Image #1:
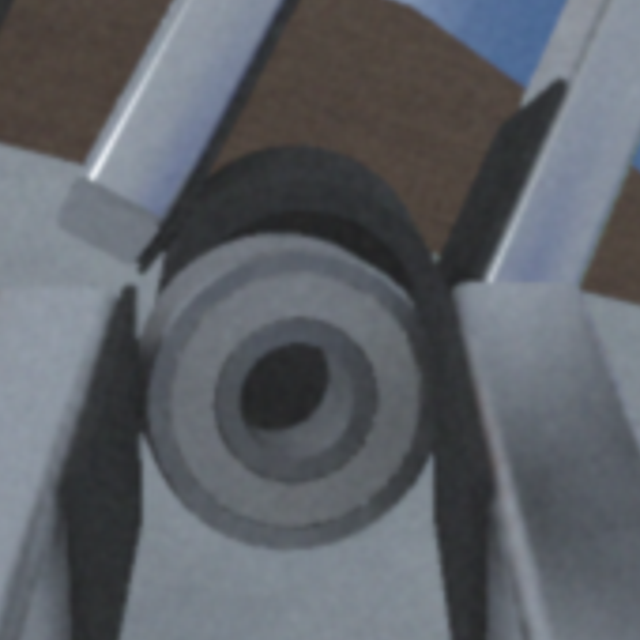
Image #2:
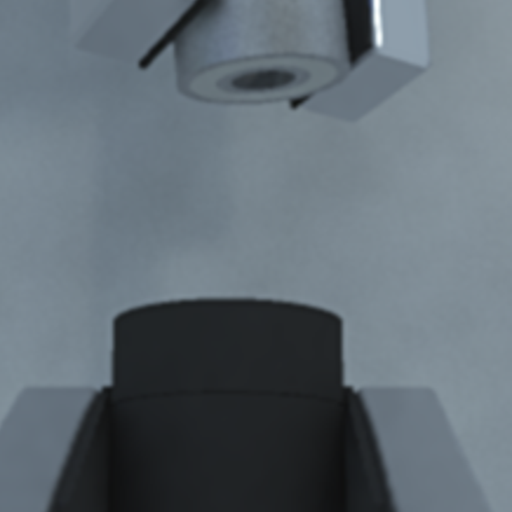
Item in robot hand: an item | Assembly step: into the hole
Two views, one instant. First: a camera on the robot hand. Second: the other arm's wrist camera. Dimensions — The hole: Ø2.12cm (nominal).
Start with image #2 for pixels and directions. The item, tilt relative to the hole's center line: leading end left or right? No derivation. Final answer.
Right
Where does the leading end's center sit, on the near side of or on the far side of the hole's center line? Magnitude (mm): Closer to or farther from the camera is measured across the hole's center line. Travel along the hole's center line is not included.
Near side, 1.4 mm
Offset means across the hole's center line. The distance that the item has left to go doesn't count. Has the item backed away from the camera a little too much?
No
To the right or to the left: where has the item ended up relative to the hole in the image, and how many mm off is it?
To the right, 4.2 mm
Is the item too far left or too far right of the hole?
right
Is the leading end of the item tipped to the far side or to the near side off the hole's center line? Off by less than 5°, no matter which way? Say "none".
Far side
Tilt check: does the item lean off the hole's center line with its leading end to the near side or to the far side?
Far side
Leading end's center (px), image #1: (275, 377)
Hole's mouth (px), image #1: (302, 328)
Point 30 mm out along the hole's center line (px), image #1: (316, 420)
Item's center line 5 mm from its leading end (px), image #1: (287, 389)
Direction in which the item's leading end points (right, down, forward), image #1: [-0.18, -0.03, 0.98]
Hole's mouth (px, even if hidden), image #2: (228, 323)
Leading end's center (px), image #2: (263, 80)
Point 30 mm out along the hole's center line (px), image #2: (229, 83)
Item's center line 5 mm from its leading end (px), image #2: (259, 40)
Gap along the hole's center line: 29.8 mm
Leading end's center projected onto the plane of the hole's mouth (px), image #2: (264, 321)
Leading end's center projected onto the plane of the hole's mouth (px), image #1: (268, 292)
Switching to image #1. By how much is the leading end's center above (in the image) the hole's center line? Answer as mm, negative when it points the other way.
+3.2
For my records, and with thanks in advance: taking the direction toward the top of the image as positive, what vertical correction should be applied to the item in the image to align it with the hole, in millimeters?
-3.2 mm
